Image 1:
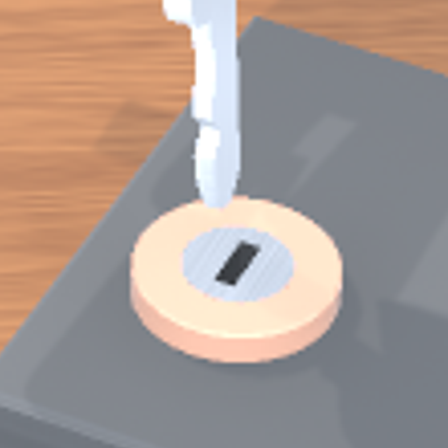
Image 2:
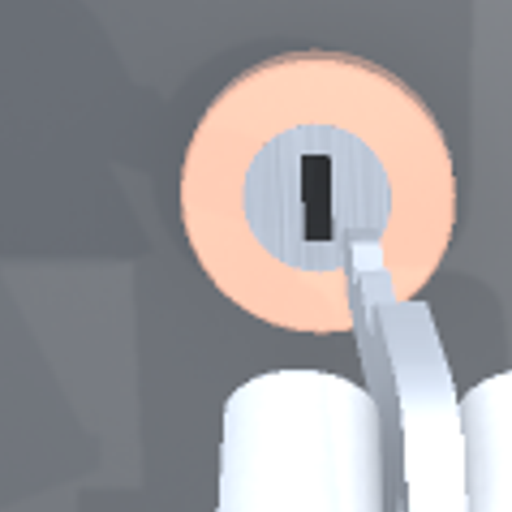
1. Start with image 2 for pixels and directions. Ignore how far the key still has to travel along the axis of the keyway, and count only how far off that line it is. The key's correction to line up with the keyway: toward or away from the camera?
Toward
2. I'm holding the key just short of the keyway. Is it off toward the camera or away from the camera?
It's off away from the camera.
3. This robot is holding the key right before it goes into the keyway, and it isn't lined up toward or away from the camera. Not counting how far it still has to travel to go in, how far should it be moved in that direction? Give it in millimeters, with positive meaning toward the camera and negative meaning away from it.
+1.3 mm
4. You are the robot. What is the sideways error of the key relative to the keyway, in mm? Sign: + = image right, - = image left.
+4.0 mm
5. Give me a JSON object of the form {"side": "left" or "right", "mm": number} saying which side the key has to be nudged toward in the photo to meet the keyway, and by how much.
{"side": "left", "mm": 4.0}
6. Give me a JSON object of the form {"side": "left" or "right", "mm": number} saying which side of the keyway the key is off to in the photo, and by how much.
{"side": "right", "mm": 4.0}
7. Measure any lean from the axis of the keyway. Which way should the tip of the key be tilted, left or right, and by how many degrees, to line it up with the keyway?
Right, 8 degrees
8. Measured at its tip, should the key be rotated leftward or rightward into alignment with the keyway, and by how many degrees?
Rightward, 8°
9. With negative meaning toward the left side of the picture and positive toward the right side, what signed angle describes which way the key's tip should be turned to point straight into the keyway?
+8°
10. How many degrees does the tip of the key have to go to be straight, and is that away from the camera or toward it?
4°, away from the camera
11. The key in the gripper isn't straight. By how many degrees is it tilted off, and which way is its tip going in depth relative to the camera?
4°, tip toward the camera
